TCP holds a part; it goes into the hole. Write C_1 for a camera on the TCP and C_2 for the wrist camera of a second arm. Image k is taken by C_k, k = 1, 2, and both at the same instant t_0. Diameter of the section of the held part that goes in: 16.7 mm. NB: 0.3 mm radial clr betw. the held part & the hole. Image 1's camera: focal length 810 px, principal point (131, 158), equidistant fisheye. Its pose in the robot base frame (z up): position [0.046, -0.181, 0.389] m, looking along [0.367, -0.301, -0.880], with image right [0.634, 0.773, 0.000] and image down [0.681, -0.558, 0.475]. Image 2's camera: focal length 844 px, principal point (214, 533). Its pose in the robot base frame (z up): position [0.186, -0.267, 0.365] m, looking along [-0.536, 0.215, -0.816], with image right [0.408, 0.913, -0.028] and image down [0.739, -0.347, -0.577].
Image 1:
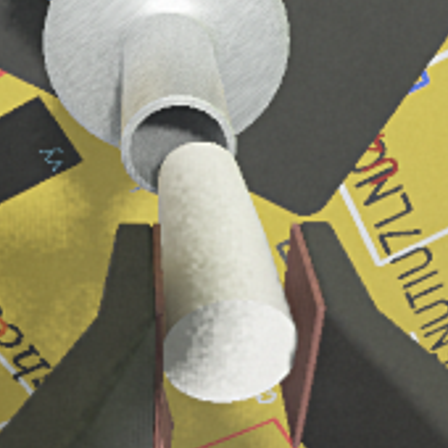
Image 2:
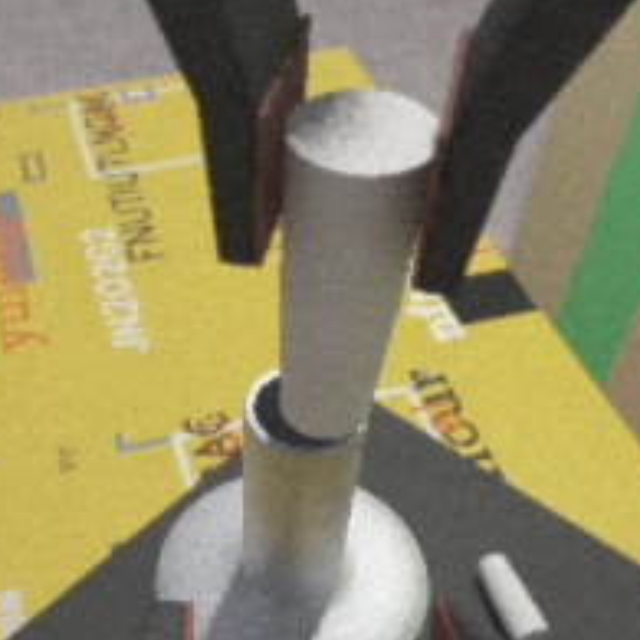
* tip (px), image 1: (198, 177)
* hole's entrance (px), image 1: (178, 149)
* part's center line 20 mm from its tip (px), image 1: (210, 243)
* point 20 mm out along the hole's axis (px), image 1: (185, 210)
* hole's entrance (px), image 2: (305, 407)
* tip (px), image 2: (324, 405)
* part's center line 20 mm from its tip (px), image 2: (338, 303)
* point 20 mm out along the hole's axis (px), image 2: (314, 310)
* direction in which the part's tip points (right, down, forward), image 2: [0.01, 0.57, 0.82]
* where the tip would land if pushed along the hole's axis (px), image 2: (322, 424)
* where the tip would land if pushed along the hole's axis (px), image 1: (197, 165)
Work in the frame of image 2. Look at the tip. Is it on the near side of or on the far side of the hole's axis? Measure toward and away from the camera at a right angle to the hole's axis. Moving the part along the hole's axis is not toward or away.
near side
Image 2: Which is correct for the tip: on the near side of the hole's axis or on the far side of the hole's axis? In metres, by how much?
near side, 0.0035 m
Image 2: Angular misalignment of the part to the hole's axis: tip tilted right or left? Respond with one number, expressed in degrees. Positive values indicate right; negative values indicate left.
-1
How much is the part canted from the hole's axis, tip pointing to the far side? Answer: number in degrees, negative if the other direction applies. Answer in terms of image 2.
0
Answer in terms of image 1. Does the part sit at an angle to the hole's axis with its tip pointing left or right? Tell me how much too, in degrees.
left, 1°
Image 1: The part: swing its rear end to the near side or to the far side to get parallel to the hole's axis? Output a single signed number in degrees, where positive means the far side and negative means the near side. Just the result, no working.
0
